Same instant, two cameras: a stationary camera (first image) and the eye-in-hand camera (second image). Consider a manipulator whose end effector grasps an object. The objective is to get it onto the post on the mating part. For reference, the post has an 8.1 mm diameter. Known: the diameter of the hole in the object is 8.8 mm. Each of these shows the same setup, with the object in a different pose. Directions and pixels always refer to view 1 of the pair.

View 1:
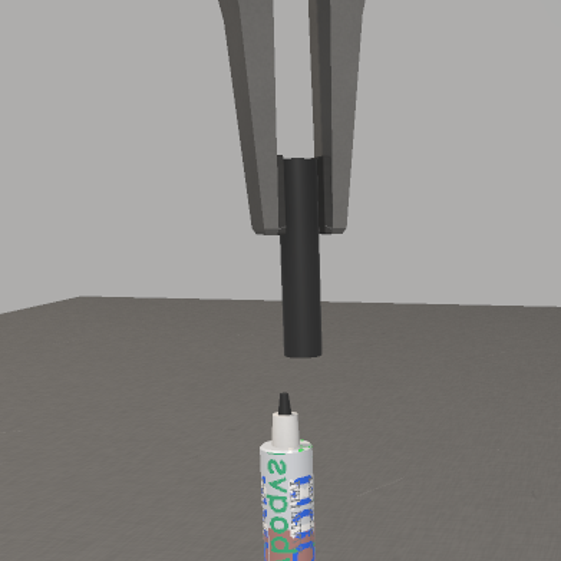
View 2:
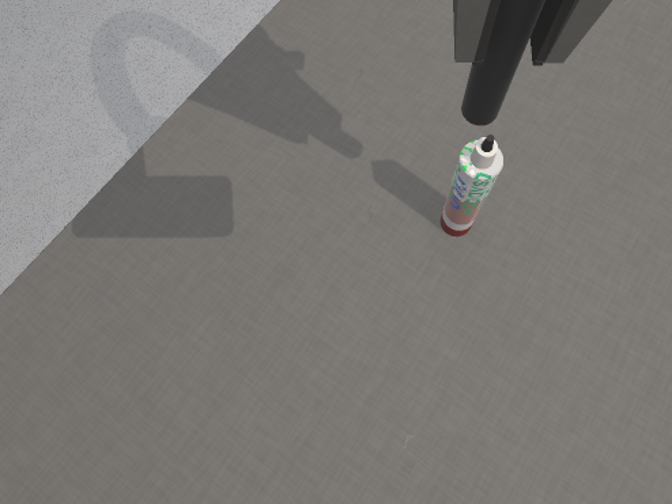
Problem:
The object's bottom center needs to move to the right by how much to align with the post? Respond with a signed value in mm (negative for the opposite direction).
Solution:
-5.8
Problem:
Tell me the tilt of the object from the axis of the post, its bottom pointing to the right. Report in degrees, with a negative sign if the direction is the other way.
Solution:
0
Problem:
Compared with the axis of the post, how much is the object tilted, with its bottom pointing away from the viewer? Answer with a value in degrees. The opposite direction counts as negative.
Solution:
-2

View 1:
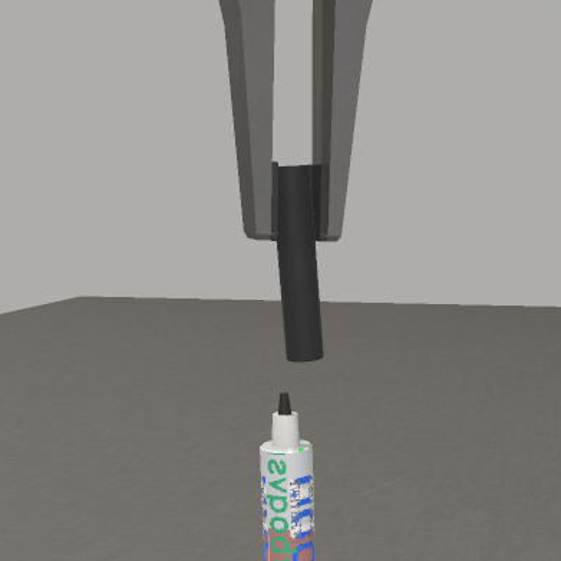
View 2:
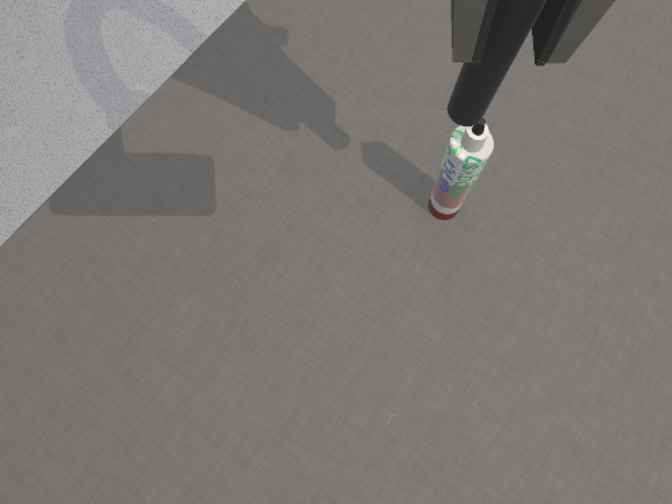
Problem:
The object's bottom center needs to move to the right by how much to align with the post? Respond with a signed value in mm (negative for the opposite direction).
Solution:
-6.4
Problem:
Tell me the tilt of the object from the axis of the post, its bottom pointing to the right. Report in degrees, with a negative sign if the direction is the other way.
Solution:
3
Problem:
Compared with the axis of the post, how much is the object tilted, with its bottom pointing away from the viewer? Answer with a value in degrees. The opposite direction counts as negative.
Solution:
1
